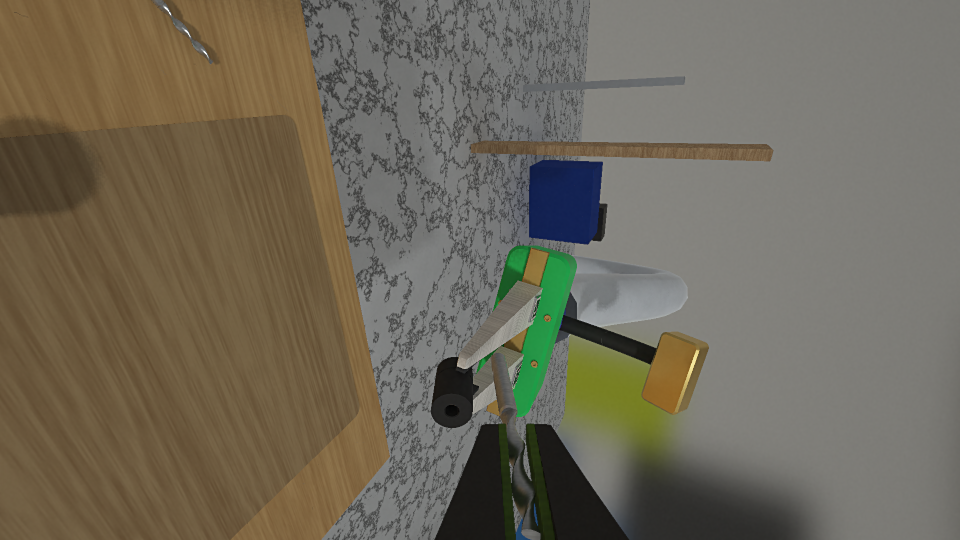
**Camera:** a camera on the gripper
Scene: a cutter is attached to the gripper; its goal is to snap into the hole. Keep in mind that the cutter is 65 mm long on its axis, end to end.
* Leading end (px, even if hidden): (497, 358)
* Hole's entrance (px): (451, 411)
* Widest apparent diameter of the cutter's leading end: 12 px
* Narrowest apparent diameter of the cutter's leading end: 10 px
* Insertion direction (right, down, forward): [-0.02, -0.34, 0.94]
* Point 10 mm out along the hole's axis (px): (450, 429)
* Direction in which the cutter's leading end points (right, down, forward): [-0.06, -0.32, 0.94]
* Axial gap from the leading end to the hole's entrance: 8.3 mm
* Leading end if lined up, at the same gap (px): (450, 426)
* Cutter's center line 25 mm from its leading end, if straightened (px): (503, 405)
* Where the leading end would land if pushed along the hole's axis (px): (496, 346)

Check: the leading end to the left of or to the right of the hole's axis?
Right

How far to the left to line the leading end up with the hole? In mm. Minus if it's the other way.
17.3

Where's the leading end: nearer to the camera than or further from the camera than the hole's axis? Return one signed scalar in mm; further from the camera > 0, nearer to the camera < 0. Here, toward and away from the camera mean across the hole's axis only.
-29.3

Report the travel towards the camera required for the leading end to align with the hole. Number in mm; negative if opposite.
-29.3

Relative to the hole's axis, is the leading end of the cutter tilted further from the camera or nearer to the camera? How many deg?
1 deg further

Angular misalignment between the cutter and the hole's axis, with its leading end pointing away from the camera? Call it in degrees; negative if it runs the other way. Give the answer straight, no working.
1

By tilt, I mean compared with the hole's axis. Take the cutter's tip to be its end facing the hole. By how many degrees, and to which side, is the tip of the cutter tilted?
3° to the left

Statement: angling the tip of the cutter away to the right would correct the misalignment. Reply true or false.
true
